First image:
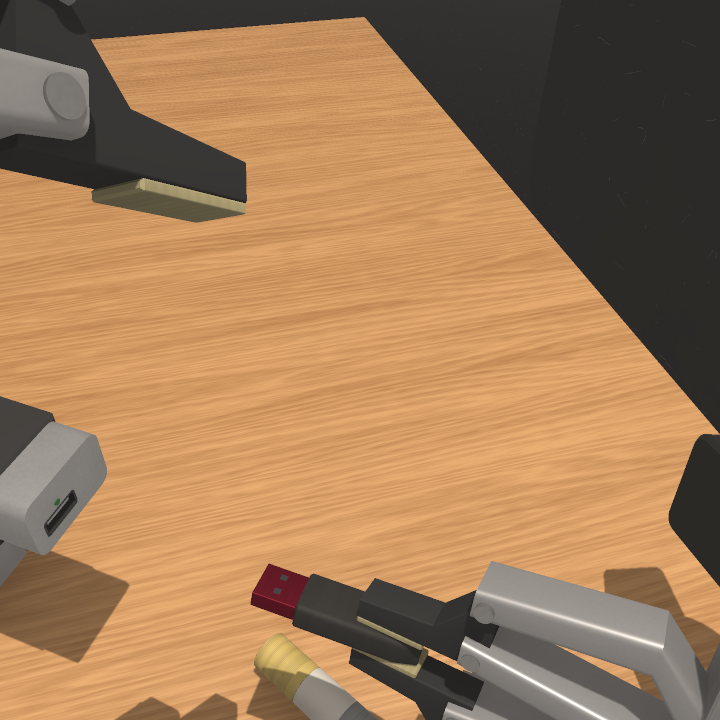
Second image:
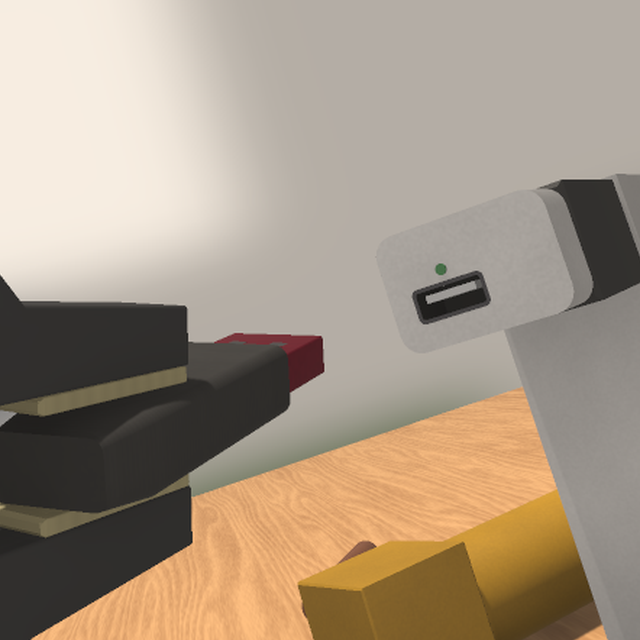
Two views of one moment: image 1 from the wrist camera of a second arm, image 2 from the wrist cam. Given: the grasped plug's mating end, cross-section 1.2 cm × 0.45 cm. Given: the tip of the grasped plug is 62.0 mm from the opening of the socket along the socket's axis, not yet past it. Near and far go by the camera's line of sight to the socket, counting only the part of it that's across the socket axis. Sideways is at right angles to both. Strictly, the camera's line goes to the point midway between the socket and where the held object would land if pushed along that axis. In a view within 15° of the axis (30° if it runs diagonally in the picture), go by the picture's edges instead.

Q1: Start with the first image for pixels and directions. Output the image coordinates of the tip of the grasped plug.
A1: (259, 583)
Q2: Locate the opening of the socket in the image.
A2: (61, 512)
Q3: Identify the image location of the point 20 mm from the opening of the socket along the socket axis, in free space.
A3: (121, 534)
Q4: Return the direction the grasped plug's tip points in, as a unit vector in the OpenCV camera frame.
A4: [-0.95, -0.28, 0.16]
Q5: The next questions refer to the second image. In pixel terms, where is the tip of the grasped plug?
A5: (278, 352)
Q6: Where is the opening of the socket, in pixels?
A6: (450, 297)
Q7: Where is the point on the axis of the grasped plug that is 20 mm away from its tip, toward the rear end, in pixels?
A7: (197, 394)
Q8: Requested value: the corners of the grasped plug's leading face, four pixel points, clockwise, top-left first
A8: (233, 332), (323, 335), (325, 372), (235, 368)
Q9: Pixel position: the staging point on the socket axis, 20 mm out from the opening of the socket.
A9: (406, 310)
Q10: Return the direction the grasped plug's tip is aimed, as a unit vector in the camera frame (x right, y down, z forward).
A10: [0.38, -0.07, 0.92]
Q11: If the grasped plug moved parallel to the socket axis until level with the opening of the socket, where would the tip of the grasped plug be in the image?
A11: (454, 300)
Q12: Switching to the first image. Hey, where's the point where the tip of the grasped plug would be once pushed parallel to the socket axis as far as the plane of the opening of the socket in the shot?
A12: (62, 512)
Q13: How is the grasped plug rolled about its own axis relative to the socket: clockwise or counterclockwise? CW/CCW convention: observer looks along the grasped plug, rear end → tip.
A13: clockwise
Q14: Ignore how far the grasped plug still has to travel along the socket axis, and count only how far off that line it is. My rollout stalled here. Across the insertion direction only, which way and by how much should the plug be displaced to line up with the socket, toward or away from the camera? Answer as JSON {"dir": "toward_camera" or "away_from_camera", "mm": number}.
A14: {"dir": "toward_camera", "mm": 1}
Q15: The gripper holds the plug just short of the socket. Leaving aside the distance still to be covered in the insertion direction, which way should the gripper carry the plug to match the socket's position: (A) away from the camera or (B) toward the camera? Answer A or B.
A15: B
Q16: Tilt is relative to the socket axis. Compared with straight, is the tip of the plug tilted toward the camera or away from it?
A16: The tip is tilted 6° toward the camera.
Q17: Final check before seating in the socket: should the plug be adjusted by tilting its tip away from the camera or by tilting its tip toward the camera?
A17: It should be adjusted by tilting its tip 6° away from the camera.
